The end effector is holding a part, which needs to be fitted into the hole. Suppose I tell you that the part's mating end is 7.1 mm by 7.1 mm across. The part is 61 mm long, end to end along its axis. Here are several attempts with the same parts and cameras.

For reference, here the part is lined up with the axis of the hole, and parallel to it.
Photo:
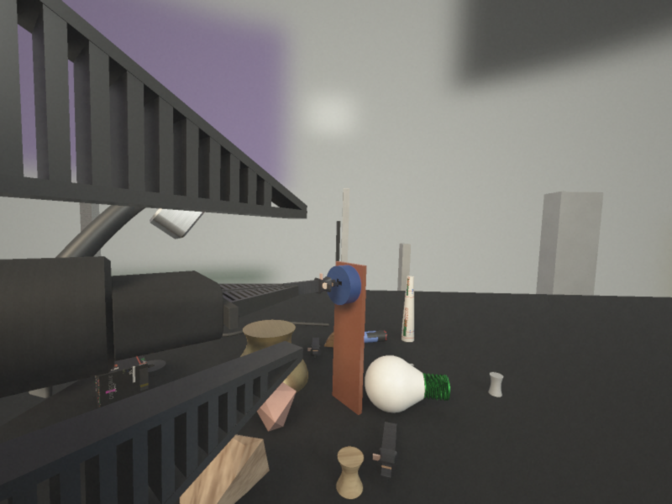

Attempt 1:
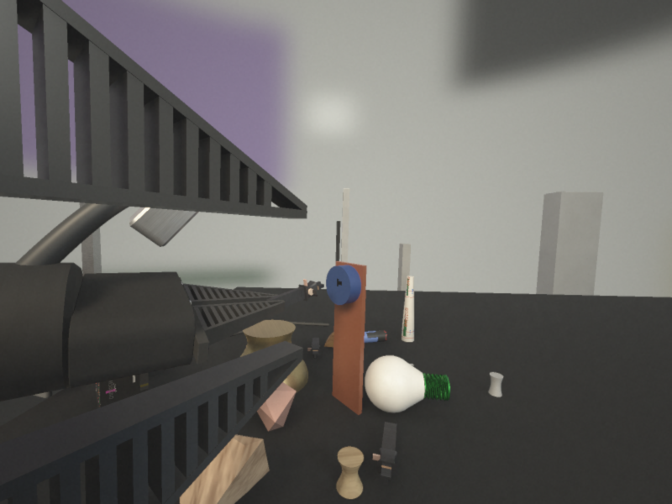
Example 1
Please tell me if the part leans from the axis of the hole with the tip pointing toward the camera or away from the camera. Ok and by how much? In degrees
away, 3°
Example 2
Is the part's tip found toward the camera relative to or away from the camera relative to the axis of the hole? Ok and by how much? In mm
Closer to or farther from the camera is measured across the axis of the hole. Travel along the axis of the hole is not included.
away, 2 mm
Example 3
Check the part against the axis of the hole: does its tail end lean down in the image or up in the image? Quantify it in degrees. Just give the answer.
down, 12°
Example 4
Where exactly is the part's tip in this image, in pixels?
(321, 285)
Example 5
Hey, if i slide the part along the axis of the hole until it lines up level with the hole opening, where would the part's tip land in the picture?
(338, 283)
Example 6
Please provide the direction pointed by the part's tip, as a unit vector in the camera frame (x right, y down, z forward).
[0.71, -0.22, 0.67]

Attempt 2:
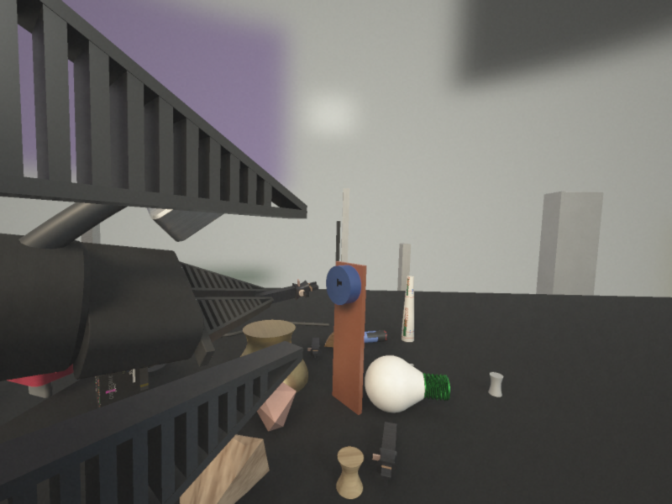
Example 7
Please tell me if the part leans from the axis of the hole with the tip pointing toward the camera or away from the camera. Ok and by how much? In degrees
toward, 13°
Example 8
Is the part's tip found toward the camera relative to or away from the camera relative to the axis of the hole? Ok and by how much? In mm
away, 5 mm
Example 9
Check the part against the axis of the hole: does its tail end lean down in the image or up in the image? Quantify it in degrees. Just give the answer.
down, 6°
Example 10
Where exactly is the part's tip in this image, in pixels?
(317, 286)
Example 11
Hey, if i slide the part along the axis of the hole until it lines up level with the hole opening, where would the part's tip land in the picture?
(336, 283)
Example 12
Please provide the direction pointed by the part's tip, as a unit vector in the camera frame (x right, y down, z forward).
[0.88, -0.16, 0.44]

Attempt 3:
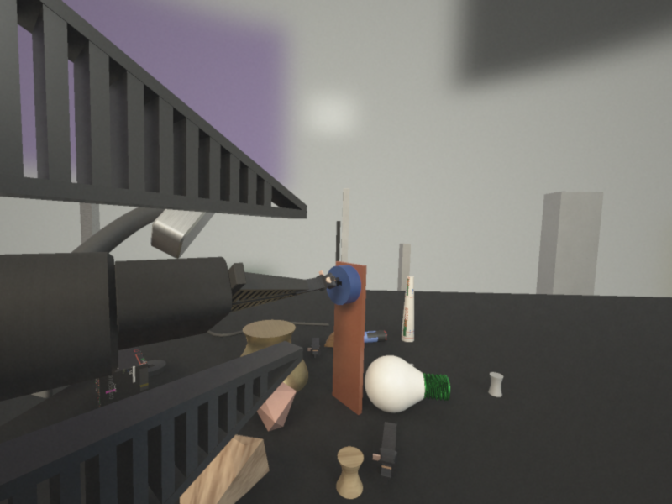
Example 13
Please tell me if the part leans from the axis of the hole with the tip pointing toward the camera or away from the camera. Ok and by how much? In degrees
away, 12°
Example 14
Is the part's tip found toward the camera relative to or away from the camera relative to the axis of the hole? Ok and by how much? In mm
toward, 1 mm
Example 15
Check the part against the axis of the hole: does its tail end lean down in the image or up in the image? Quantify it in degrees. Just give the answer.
down, 3°
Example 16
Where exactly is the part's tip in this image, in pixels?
(336, 279)
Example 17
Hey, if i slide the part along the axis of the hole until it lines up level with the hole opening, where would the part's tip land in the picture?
(339, 279)
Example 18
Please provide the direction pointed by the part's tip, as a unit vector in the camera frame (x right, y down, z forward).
[0.62, -0.05, 0.78]

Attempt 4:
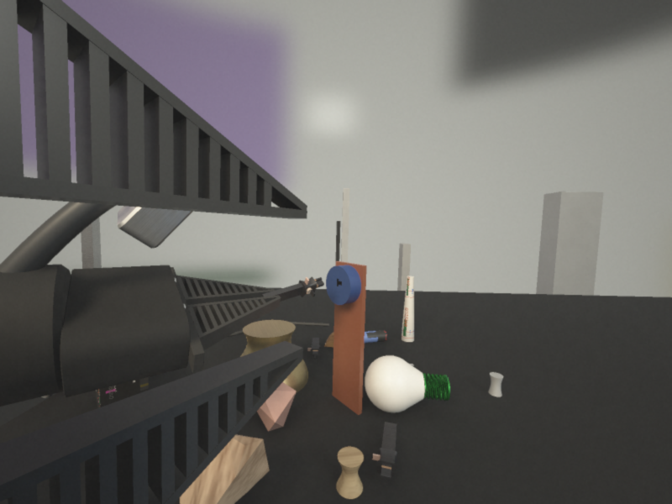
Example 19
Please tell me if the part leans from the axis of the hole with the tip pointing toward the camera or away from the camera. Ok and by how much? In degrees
toward, 3°
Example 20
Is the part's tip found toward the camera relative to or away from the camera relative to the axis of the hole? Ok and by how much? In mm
toward, 4 mm
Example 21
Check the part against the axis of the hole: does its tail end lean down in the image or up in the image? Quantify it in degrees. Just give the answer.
down, 9°
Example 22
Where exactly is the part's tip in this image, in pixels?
(322, 282)
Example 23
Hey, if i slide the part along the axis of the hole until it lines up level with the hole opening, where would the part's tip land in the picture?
(341, 279)
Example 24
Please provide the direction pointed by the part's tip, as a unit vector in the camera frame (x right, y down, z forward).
[0.79, -0.19, 0.59]
